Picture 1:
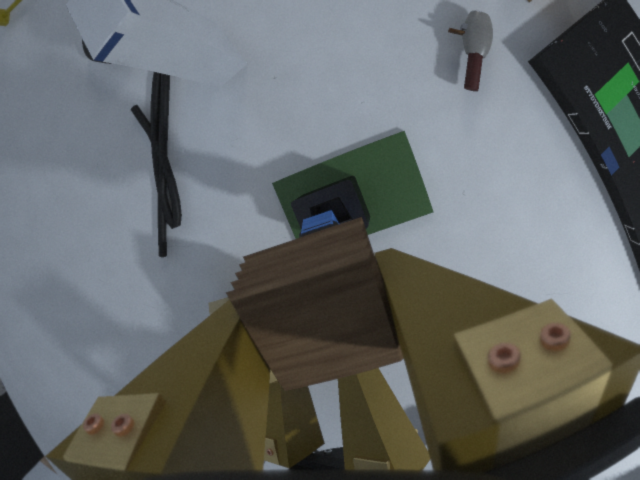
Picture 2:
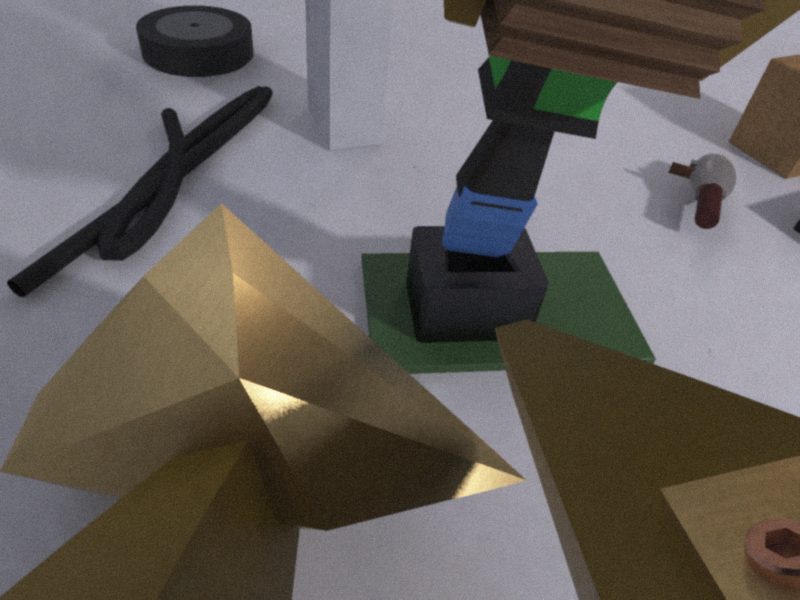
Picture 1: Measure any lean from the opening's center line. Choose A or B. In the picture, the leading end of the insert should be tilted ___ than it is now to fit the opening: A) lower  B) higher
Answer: A
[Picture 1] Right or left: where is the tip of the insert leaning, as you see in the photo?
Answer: left
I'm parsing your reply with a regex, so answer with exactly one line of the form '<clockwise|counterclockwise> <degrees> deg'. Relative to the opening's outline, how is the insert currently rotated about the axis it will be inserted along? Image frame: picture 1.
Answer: clockwise 3 deg
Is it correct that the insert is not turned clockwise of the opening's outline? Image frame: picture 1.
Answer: No
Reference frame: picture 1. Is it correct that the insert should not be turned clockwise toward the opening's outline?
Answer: Yes
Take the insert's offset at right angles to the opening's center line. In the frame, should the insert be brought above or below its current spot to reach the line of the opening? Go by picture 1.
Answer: Above
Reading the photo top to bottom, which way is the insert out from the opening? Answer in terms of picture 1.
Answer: Toward the bottom
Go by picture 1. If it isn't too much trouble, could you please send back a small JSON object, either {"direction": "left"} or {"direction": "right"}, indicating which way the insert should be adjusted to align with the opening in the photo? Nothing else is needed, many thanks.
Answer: {"direction": "right"}
